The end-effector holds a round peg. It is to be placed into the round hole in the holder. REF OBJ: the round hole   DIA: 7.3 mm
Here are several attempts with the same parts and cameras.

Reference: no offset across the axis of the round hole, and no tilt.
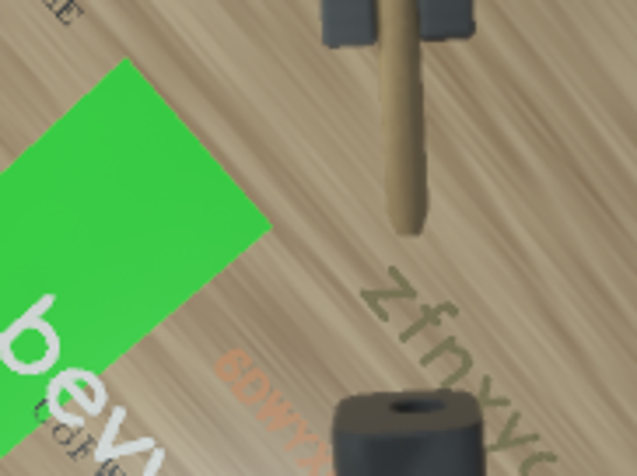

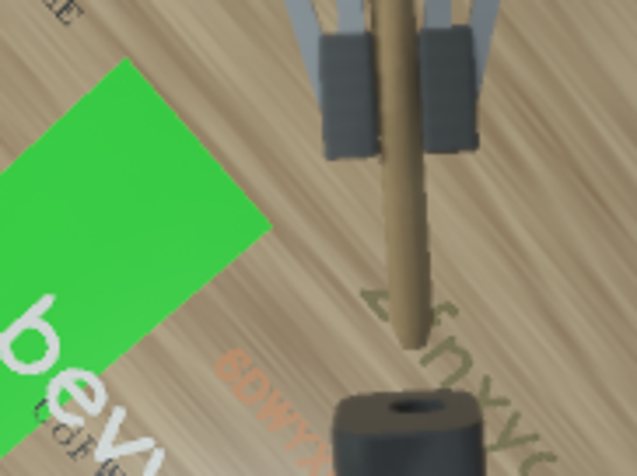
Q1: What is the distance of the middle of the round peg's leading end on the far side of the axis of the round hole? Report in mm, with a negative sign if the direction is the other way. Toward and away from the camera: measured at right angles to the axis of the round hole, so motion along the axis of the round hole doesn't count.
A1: -4.7
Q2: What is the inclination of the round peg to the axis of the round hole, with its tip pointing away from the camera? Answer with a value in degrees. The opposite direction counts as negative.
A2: -1
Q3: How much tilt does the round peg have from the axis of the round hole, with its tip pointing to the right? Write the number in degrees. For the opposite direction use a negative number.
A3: 0
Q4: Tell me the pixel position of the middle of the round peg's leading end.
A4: (413, 347)
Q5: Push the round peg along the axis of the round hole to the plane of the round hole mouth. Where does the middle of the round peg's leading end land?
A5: (417, 414)
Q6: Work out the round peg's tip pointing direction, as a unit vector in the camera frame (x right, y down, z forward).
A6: [0.07, 0.98, 0.17]

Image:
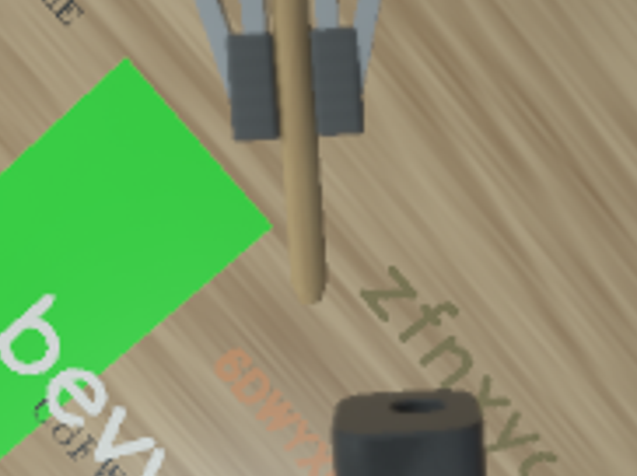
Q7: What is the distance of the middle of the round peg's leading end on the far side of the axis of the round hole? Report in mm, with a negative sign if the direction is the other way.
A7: 22.7
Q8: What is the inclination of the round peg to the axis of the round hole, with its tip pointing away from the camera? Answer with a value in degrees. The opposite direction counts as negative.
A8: 0
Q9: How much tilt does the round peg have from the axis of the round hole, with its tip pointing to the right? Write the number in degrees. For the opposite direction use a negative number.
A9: 0
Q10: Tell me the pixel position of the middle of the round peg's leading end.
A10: (310, 302)
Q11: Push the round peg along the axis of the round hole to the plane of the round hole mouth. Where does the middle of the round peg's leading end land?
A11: (315, 375)
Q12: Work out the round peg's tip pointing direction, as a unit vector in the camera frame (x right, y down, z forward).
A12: [0.06, 0.98, 0.18]

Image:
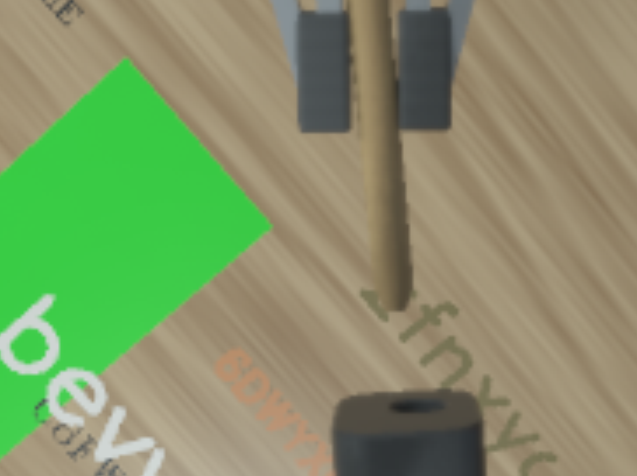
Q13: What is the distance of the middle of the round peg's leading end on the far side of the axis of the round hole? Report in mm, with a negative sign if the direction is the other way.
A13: 6.6
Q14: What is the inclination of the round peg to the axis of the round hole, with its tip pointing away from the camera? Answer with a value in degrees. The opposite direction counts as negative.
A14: 7
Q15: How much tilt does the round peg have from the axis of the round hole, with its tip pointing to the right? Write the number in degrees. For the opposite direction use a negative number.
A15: 2
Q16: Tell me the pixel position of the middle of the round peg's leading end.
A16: (395, 308)
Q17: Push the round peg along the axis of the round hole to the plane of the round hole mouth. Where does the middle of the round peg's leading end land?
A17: (400, 394)
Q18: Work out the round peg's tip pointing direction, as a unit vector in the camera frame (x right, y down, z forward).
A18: [0.10, 0.95, 0.29]

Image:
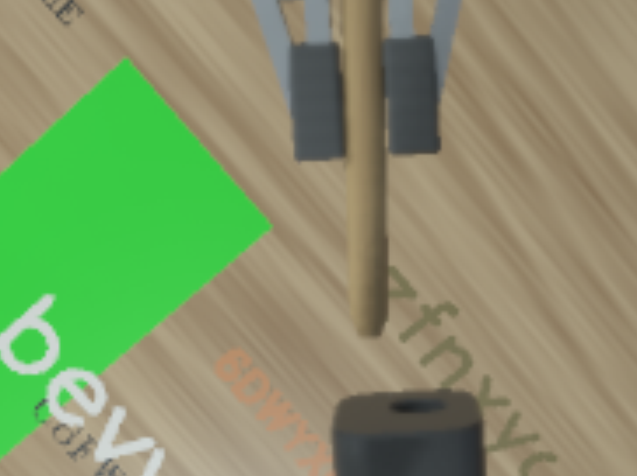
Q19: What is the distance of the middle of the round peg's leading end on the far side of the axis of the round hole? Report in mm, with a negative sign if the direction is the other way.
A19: 7.0
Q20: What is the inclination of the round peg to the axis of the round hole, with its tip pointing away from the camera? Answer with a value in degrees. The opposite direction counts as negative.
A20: 1
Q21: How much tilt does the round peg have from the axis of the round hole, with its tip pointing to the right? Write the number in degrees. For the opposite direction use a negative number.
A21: -2
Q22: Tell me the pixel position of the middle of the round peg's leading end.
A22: (369, 336)
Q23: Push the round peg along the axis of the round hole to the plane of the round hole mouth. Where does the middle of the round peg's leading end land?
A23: (373, 395)
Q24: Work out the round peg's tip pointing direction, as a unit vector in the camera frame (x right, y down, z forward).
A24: [0.03, 0.98, 0.20]

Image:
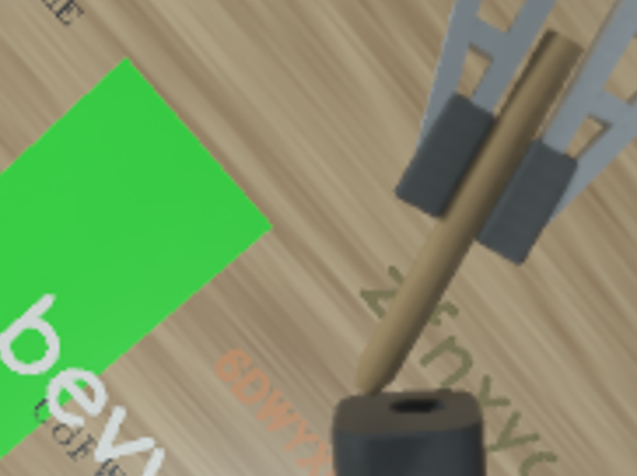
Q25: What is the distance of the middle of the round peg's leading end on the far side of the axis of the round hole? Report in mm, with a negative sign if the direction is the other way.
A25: 0.2
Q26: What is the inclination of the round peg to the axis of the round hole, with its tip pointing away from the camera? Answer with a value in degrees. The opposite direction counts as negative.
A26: -2
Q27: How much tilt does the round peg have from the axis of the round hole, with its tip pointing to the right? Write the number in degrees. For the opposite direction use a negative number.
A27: -33
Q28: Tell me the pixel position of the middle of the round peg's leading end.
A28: (364, 390)
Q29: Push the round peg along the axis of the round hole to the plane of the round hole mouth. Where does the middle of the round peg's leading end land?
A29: (365, 408)
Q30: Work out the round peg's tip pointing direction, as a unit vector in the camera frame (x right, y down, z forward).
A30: [-0.49, 0.86, 0.14]

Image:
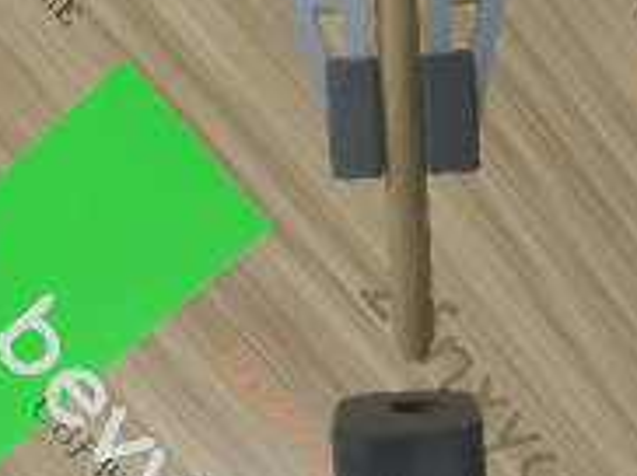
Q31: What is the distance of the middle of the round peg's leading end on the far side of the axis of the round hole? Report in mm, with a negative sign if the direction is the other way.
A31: 0.7
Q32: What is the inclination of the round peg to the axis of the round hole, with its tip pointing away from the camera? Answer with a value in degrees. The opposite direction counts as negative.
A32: 0
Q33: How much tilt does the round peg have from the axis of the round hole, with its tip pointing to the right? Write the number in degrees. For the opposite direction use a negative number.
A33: 0
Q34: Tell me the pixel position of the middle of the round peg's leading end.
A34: (415, 360)
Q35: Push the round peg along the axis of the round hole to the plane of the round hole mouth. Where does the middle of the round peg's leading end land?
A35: (417, 404)
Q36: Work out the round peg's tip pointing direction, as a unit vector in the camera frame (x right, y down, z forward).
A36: [0.06, 0.98, 0.18]
